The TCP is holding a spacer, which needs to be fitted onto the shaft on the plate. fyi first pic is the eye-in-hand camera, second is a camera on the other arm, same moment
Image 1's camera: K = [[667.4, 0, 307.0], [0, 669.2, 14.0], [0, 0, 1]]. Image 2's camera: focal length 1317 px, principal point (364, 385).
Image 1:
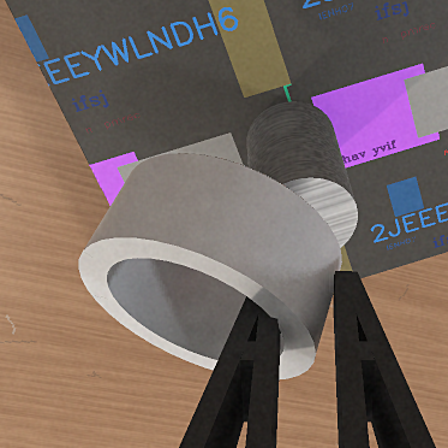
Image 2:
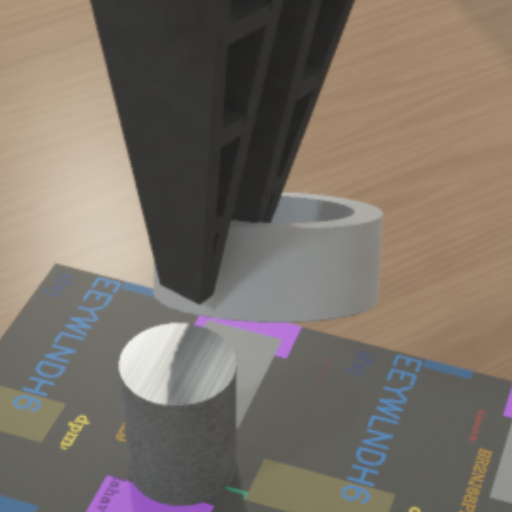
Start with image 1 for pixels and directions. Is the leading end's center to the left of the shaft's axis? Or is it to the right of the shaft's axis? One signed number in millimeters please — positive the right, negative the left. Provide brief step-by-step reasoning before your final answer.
Leading end at (231, 228), shaft at (305, 221)
Gap along the axis ≈ 12.1 mm
Pushed straight on, it lands at (230, 189)
Its miss has a component of 71.7 px to the left
Scale that way ≈ 4.62 px/mm
Offset = 71.7 / 4.62 = 15.5 mm
So: -15.5
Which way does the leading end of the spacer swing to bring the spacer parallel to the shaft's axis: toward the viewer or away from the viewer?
away
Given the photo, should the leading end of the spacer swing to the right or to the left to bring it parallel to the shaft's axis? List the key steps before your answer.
Leading end at (231, 228)
10 mm back along its center line: (211, 275)
If it were straight, that would be at (232, 266)
The difference has a component of 23.3 px to the left
At about 5.5 px/mm, that's 23.3 / 5.5 = 4.2 mm
Its back end leans asin(4.2 / 10) = 25° that way, so its leading end points to the right
So: left
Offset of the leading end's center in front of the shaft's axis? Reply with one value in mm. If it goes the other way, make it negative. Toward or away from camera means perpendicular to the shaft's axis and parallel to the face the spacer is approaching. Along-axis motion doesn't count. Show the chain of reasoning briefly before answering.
Image 1: leading end at (231, 228), shaft at (305, 221)
Image 2: leading end at (266, 295), shaft at (178, 363)
Let g be the gap along the axis, d the offset away from image 1's camera, and s the offset to the right in image 1
s ≈ -15.5 mm
In image 1 it looks -1.4 mm out along the axis: 0.66 g + 0.75 d + 0.06 s = -1.4
In image 2 it looks 18.2 mm across the axis (right is positive): -0.82 d - 0.58 s = 18.2
Solving: g = 12.1 mm, d = -11.2 mm
So: 11.2
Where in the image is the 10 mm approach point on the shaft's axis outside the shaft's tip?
(311, 254)
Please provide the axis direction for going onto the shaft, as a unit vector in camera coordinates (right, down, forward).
[-0.13, -0.40, 0.91]
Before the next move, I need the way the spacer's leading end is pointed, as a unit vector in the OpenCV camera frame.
[0.29, -0.62, 0.73]
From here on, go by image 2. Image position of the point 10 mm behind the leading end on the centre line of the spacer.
(268, 246)
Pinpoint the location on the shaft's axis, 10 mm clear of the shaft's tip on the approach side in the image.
(176, 327)
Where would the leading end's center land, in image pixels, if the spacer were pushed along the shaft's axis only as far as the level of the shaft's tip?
(265, 338)
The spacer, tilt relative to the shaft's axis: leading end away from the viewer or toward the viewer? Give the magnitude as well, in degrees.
toward, 29 degrees
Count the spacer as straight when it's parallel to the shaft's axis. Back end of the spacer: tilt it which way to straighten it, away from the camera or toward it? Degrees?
Toward the camera, 29°
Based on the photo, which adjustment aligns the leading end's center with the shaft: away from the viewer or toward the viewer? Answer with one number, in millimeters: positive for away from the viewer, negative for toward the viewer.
-7.0
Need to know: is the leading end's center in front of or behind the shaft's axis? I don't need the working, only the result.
behind
